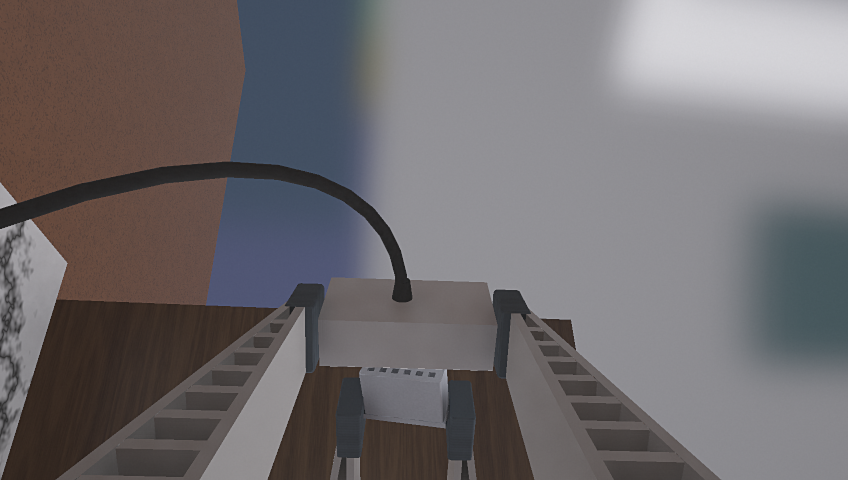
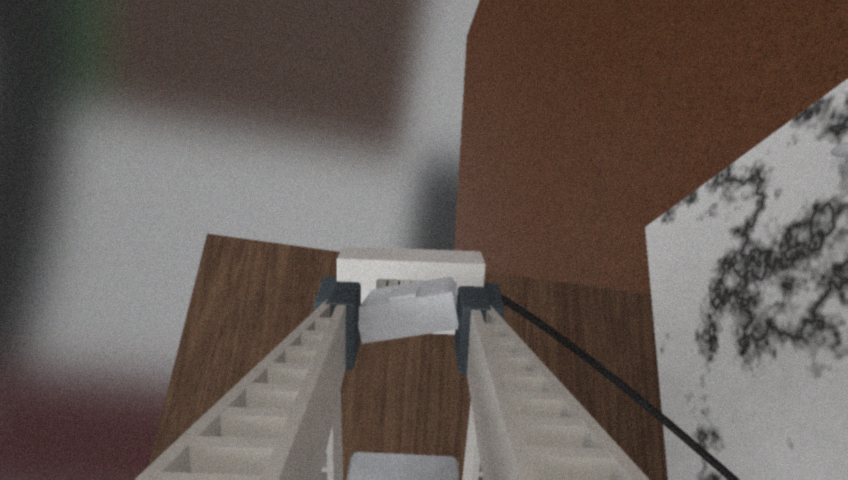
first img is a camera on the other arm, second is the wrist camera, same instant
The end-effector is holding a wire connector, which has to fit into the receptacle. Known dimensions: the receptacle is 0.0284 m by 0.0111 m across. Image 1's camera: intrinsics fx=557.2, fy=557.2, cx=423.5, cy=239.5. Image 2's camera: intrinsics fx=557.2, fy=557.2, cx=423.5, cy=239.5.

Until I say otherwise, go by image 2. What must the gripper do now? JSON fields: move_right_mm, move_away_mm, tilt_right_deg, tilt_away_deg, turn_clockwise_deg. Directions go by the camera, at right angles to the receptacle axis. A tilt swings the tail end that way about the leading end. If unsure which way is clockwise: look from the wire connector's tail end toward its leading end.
{"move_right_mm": 0.7, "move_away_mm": 3.5, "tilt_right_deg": 6, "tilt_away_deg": 4, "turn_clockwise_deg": 14}
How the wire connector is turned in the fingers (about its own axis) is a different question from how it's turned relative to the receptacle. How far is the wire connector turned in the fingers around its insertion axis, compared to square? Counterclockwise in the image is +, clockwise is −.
14°
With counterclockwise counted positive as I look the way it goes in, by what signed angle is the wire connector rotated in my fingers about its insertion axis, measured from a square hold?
14°
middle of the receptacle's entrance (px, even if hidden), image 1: (400, 341)
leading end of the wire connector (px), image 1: (402, 367)
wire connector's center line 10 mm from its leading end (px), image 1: (405, 390)
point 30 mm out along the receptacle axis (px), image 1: (398, 415)
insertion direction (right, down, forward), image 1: [0.04, -0.92, -0.39]
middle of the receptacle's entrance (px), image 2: (416, 294)
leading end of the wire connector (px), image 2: (413, 298)
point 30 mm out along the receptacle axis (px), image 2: (415, 330)
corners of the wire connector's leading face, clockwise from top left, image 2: (369, 289), (452, 275), (459, 307), (376, 320)
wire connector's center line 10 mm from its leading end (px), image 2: (410, 308)
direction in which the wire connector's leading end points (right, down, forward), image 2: [0.10, -0.20, 0.98]
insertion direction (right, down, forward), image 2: [-0.01, -0.26, 0.96]
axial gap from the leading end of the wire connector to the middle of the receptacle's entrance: 13 mm
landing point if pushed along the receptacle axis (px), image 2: (414, 285)
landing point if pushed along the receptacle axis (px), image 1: (403, 335)
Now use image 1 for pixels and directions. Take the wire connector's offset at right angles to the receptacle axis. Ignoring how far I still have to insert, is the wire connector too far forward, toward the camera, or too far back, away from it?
It's too far back.
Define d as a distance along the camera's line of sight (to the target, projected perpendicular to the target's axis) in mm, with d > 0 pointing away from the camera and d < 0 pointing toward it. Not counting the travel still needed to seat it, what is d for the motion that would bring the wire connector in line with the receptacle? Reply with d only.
-3
